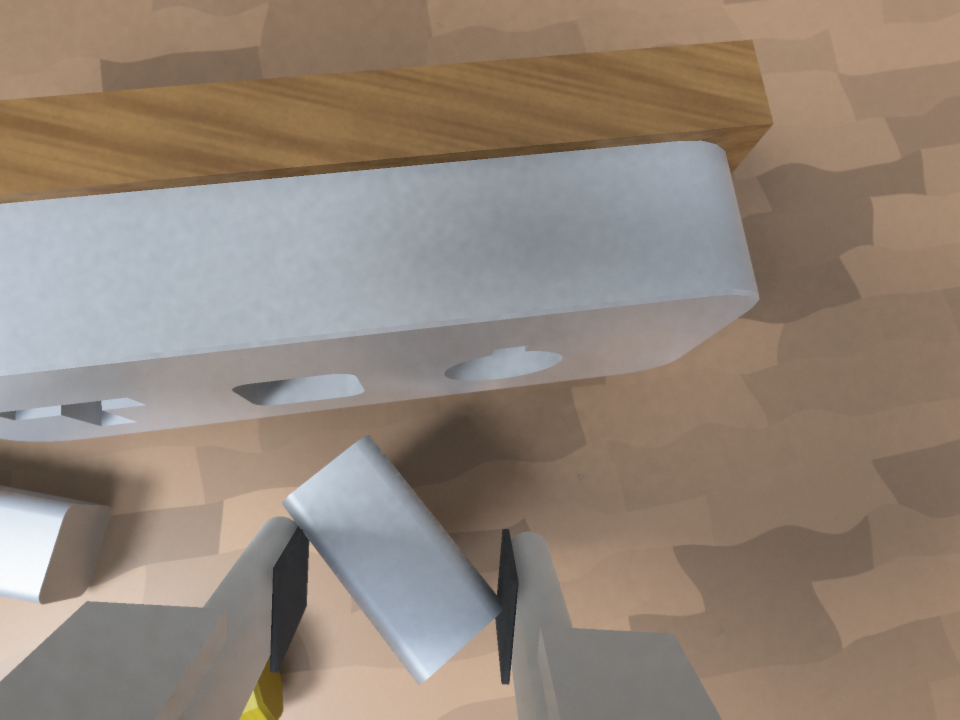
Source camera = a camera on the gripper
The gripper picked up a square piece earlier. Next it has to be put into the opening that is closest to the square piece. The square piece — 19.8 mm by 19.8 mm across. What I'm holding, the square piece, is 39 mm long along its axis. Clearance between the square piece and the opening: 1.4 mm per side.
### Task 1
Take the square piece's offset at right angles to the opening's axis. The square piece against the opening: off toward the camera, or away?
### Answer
away

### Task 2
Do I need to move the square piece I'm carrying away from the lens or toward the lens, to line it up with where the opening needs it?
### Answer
I need to move it toward the lens.

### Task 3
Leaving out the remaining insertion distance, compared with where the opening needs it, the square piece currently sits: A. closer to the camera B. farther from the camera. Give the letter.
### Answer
B

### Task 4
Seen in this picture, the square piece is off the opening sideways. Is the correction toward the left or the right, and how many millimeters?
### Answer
Toward the left, 4.4 mm

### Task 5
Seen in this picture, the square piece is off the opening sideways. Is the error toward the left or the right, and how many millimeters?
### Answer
Toward the right, 4.4 mm

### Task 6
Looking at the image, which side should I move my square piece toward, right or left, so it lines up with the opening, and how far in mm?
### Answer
Left, 4.4 mm

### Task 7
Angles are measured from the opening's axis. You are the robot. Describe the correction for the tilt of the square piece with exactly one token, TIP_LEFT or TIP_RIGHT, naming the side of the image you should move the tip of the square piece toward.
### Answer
TIP_RIGHT

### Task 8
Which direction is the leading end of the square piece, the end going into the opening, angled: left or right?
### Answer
left
